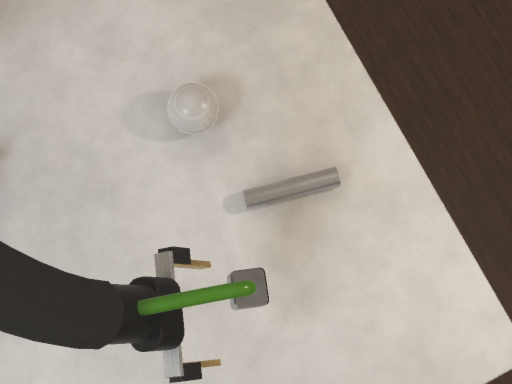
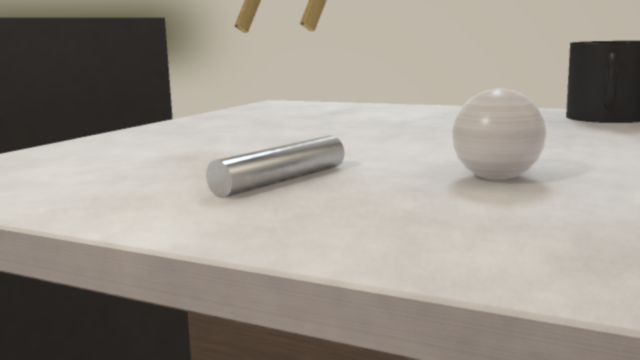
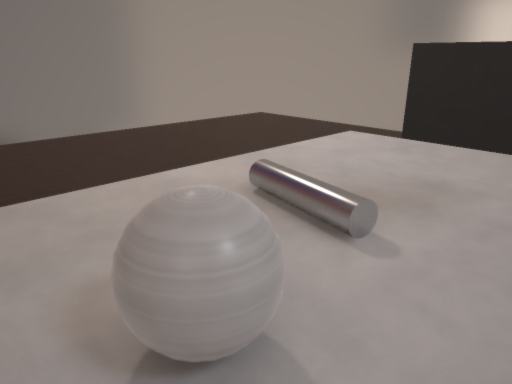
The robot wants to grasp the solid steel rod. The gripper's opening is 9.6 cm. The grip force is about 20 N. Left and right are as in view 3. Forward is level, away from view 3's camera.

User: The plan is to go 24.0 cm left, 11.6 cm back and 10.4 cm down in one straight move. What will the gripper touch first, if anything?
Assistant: The ball
